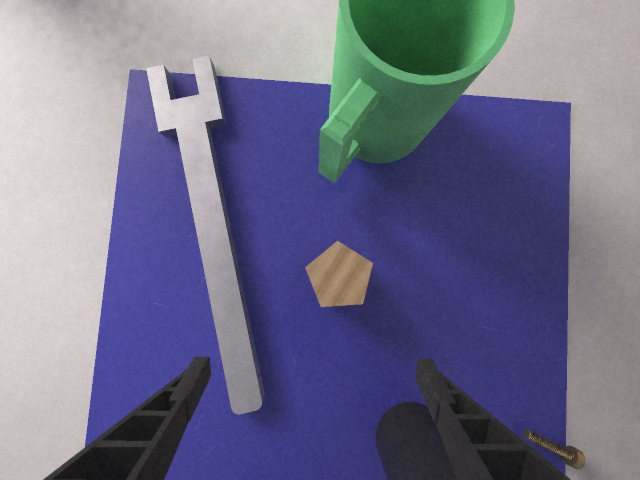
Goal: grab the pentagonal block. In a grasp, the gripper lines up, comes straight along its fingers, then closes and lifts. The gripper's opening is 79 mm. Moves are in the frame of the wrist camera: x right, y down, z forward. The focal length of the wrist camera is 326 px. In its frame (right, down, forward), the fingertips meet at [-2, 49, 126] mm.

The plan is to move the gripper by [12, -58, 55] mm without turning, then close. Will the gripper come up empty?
Yes.
